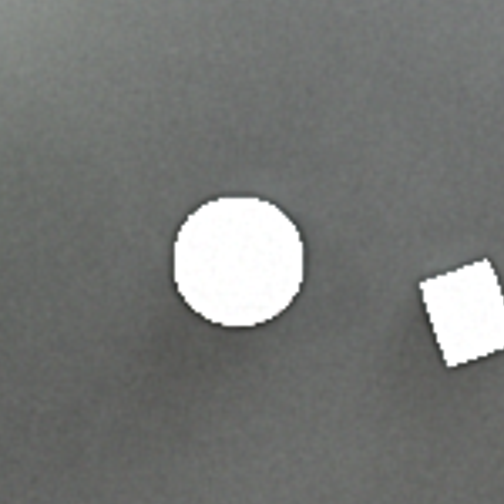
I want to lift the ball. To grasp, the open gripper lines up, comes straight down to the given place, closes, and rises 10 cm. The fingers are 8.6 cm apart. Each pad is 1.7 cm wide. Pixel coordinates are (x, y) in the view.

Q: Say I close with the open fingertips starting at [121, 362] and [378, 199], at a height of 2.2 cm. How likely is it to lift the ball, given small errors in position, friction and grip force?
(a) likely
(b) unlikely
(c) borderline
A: c
